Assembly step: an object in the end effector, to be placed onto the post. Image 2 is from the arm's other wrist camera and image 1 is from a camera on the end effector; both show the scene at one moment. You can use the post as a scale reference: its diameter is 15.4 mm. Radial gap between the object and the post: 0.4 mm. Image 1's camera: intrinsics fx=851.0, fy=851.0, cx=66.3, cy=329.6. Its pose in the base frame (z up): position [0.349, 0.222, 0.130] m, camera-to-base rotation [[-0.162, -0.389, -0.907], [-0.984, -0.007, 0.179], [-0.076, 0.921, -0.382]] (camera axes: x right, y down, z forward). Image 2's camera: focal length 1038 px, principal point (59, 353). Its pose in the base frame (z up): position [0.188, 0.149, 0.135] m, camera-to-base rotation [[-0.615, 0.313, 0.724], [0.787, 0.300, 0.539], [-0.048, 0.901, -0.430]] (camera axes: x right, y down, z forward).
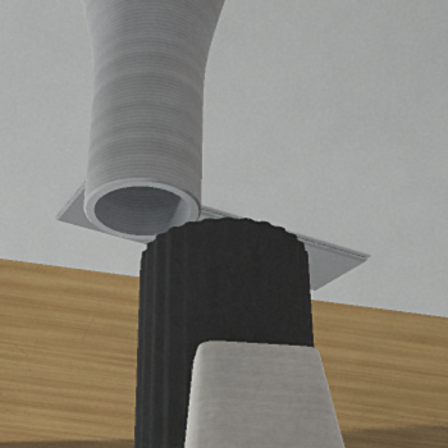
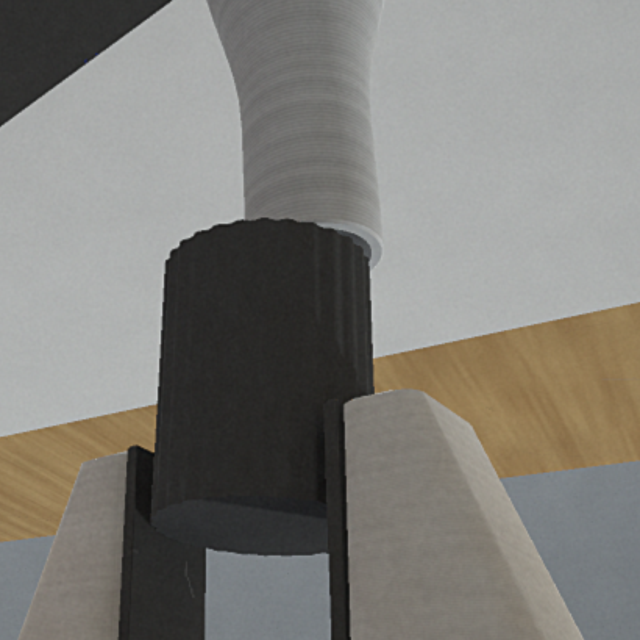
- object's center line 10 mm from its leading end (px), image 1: (223, 332)
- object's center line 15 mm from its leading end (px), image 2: (263, 404)
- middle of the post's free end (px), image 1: (141, 212)
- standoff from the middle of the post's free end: 6.6 mm
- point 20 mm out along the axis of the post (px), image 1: (135, 354)
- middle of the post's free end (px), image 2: (314, 258)
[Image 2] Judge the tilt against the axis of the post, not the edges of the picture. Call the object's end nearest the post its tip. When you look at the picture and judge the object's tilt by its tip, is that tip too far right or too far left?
The tip is too far right.
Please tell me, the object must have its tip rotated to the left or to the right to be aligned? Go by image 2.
To the left.
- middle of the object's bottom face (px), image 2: (265, 271)
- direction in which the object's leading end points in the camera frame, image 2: [0.09, -0.91, 0.41]
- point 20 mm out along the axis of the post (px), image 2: (325, 421)
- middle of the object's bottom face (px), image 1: (222, 262)
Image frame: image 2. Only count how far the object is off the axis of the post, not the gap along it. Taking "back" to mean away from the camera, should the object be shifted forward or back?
back
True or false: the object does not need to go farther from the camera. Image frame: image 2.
False
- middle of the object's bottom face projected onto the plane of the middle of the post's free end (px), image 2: (263, 218)
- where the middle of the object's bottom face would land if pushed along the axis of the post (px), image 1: (223, 217)
